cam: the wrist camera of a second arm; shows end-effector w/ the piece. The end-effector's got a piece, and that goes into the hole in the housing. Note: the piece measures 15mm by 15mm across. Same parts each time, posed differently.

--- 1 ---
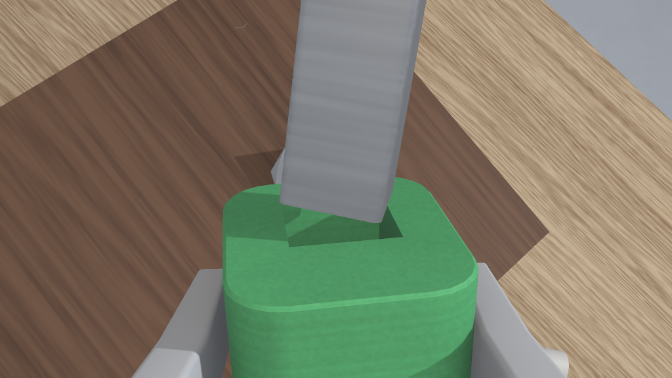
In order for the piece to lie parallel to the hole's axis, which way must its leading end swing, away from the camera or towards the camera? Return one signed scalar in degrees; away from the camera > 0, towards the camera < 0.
+2
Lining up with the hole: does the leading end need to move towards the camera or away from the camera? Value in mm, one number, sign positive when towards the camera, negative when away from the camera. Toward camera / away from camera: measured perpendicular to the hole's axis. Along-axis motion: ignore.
-2
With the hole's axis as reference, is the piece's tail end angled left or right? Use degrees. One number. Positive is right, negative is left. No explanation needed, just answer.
+9
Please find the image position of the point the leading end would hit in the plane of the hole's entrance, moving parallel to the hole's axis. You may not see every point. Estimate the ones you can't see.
[339, 221]

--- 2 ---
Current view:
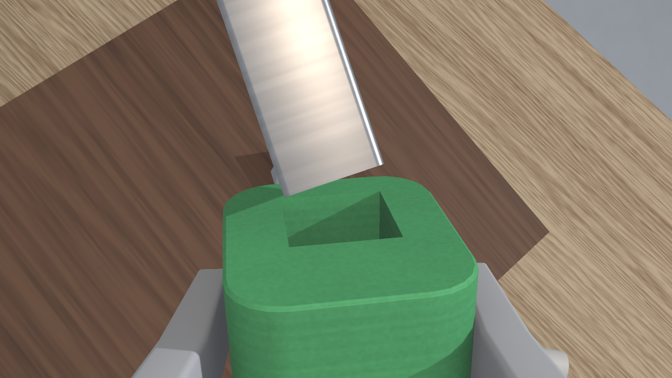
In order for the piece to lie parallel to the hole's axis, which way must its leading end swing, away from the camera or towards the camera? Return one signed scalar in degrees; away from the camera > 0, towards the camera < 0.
+22
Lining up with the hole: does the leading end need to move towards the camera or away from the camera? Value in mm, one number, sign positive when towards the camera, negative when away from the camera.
0
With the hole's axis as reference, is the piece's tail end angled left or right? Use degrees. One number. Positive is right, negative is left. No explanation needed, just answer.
-17
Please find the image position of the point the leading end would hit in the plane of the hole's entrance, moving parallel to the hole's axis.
[337, 217]

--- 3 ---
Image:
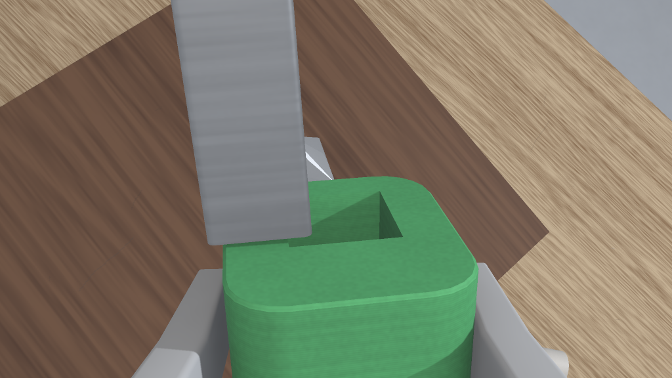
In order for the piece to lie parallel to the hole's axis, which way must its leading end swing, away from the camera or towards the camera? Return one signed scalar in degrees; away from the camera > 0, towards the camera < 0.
0
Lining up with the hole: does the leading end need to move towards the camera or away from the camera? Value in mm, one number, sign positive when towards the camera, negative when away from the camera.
-1
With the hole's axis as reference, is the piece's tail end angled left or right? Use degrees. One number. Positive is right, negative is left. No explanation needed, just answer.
-2
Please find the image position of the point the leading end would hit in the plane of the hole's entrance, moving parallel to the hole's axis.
[261, 223]
